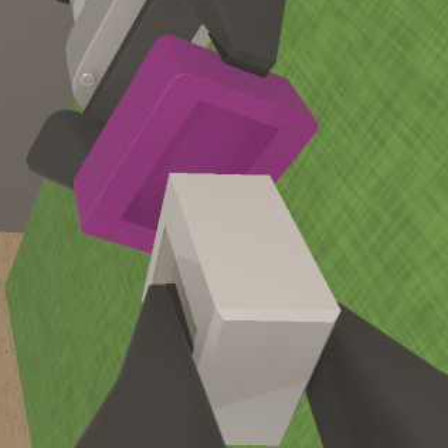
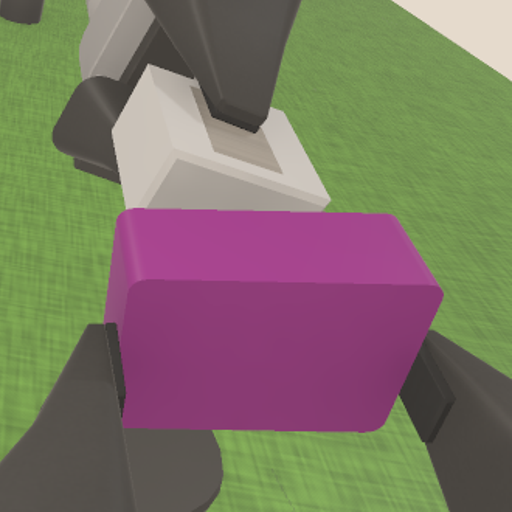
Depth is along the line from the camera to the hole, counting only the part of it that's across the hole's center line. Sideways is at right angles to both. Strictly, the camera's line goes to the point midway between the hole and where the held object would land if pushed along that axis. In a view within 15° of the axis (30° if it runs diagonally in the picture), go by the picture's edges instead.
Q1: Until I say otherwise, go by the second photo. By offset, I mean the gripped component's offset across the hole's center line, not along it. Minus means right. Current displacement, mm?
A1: -4 mm
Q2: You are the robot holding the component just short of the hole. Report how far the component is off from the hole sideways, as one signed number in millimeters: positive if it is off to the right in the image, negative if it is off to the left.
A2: +4 mm
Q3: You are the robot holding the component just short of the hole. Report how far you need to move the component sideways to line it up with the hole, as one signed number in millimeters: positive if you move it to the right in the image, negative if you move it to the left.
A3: -4 mm
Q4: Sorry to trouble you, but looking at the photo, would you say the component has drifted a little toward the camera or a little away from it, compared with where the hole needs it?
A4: toward
